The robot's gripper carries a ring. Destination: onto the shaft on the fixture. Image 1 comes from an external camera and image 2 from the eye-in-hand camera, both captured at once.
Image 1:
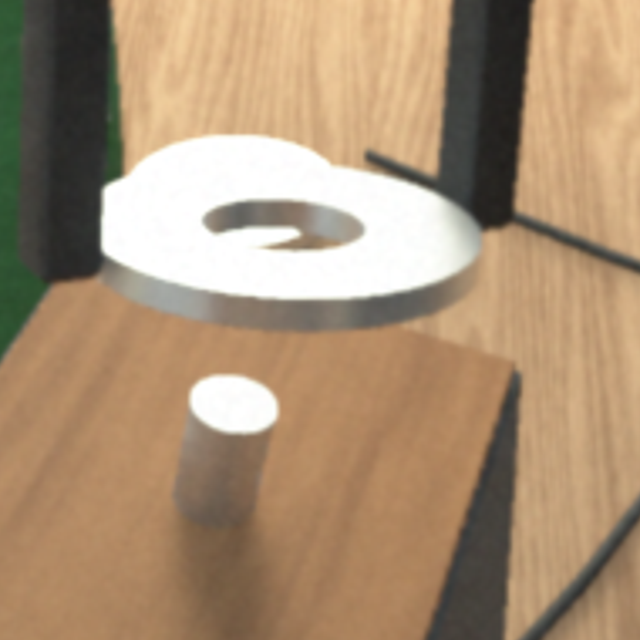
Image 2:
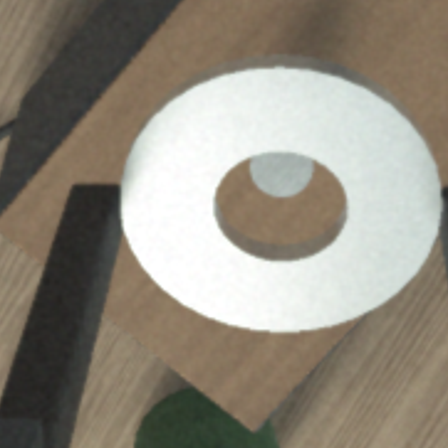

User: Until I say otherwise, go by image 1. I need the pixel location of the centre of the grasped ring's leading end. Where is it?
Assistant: [281, 258]
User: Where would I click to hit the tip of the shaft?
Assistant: [234, 404]
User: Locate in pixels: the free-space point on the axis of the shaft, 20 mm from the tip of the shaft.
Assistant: [257, 293]
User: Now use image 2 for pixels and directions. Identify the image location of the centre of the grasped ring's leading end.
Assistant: [280, 191]
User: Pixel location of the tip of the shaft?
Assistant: [281, 167]
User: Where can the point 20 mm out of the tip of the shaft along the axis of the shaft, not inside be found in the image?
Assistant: [279, 200]
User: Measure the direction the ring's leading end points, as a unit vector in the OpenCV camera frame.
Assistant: [0.04, -0.45, 0.89]
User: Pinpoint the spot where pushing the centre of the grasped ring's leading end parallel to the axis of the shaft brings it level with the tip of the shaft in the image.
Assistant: [283, 143]
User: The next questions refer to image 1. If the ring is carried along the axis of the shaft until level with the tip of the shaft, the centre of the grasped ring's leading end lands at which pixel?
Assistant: [245, 426]
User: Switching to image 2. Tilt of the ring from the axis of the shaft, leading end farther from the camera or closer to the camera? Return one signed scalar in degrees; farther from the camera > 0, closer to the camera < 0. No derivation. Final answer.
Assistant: -16
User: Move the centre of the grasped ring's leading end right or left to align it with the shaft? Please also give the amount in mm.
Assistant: Left, 0.2 mm
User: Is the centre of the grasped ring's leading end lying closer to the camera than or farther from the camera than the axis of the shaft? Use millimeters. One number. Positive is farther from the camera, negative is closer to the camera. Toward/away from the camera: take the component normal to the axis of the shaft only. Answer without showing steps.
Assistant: -5.1
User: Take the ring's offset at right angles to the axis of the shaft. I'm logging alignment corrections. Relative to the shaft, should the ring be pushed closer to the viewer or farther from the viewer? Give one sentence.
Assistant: It should be pushed farther from the viewer.
